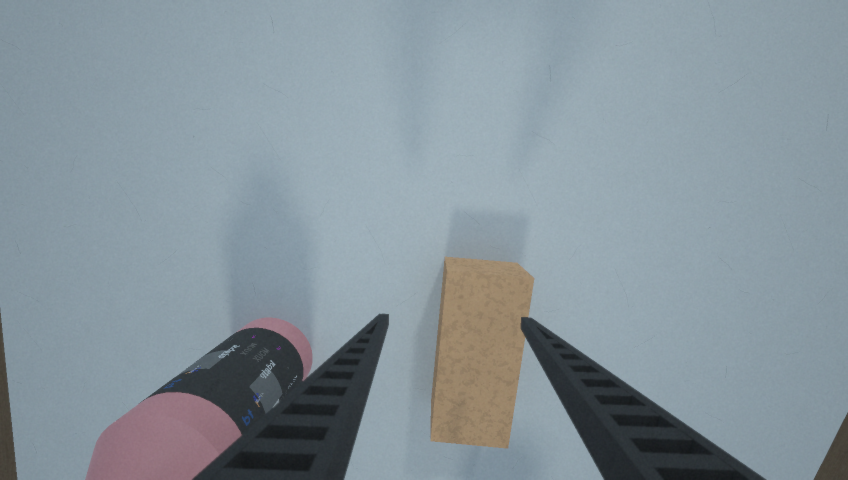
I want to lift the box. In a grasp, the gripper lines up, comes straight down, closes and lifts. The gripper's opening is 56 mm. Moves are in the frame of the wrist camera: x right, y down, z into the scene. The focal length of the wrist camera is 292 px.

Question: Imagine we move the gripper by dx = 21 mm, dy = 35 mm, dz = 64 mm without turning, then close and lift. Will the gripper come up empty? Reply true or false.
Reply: false

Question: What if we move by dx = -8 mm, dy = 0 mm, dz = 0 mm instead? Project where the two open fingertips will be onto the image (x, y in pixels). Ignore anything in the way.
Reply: (370, 319) and (502, 322)

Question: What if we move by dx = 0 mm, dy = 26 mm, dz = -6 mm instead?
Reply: (387, 386) and (525, 390)

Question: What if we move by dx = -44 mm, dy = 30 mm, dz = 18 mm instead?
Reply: (302, 371) and (416, 375)

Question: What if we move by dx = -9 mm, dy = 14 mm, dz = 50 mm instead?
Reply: (384, 320) and (477, 323)

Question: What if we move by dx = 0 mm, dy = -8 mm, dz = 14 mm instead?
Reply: (392, 294) and (510, 297)

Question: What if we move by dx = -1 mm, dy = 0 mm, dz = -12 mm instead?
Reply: (381, 327) and (527, 331)

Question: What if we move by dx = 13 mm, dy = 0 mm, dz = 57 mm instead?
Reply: (421, 294) and (511, 296)
